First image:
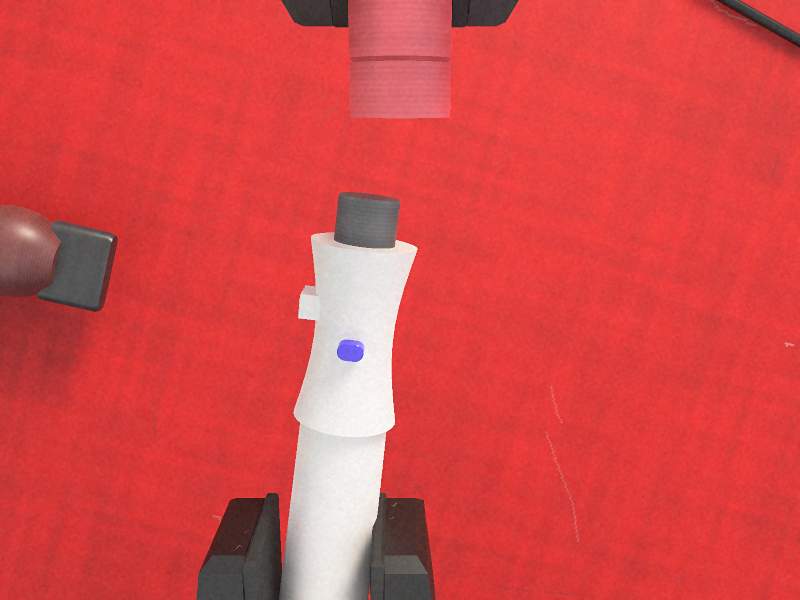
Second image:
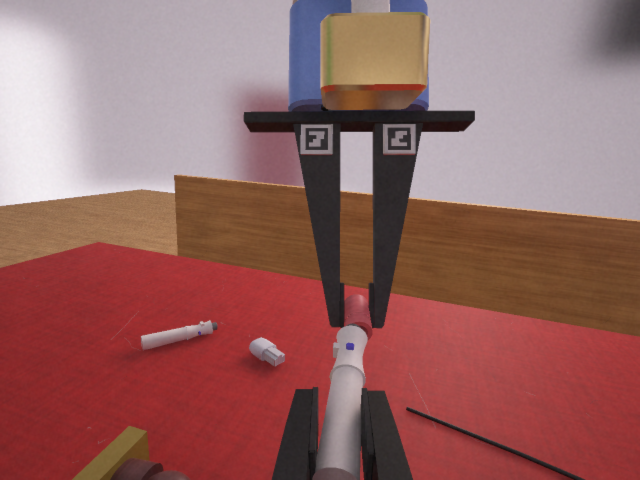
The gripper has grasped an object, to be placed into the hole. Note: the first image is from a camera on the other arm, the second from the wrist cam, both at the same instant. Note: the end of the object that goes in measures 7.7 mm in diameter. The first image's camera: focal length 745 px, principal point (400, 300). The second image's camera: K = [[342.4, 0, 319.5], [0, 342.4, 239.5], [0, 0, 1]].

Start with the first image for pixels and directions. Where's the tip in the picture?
(369, 196)

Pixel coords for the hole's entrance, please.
(400, 117)

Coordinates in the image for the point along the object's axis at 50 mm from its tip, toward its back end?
(328, 557)

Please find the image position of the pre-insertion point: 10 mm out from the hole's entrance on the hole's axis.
(400, 193)

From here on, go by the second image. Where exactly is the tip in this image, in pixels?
(352, 330)

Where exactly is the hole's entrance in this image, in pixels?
(358, 332)

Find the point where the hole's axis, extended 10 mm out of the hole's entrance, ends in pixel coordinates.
(360, 347)

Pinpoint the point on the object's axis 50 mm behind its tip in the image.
(341, 428)

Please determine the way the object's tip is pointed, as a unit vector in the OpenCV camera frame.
[0.16, -0.38, 0.91]

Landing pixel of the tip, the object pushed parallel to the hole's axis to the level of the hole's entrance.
(351, 317)

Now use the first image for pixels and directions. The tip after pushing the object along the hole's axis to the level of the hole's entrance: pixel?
(368, 118)

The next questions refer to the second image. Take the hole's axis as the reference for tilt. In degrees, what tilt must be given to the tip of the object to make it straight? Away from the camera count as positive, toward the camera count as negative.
-2°

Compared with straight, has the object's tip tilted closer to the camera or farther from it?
Farther from the camera.

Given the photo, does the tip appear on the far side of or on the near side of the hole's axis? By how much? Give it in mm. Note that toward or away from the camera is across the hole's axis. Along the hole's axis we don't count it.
Near side, 9.3 mm

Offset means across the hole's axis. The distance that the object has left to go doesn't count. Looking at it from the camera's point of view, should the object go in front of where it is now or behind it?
behind

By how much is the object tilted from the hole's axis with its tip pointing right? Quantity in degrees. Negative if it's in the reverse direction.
7

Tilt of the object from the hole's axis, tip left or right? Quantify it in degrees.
Right, 7°

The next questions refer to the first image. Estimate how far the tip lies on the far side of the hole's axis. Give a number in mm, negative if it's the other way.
-8.9

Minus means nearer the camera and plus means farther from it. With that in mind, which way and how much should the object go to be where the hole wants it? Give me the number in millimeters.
+8.9 mm

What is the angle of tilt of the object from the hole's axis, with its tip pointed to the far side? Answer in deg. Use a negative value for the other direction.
2

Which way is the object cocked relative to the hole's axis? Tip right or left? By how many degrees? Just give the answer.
Right, 7°

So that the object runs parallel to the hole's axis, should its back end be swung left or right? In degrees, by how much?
Right, 7°
